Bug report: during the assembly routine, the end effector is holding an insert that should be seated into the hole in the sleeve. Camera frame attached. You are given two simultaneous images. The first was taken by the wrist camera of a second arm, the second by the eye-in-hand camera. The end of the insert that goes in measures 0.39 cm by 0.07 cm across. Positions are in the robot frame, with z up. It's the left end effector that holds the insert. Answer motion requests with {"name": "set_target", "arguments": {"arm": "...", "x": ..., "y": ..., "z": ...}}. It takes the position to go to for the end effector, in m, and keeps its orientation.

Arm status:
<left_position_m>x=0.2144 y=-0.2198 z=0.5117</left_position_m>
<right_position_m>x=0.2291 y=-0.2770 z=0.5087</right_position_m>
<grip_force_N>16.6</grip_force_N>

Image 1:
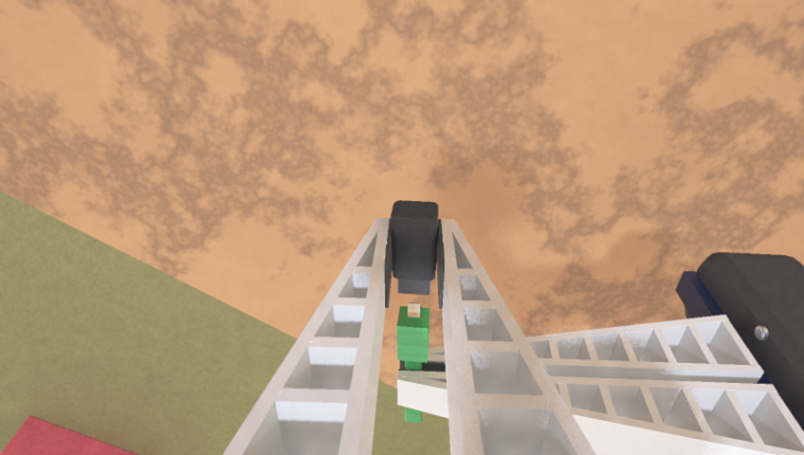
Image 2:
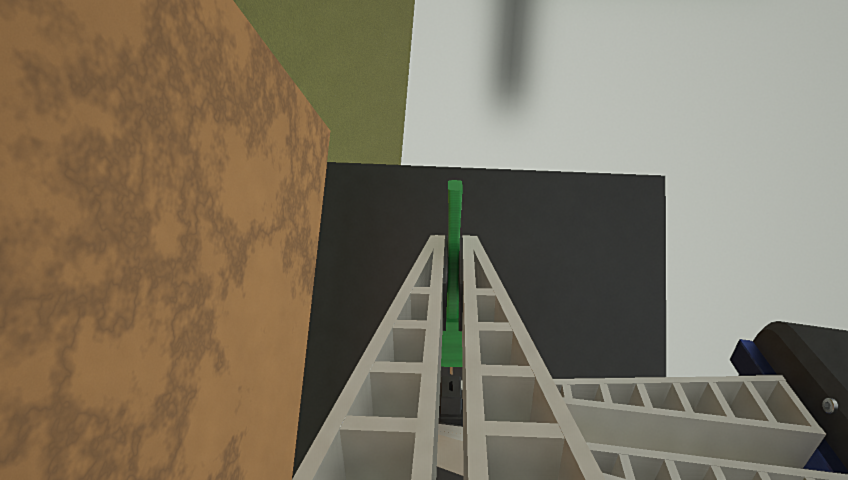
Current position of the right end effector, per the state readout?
x=0.2291 y=-0.2770 z=0.5087
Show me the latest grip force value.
16.6 N
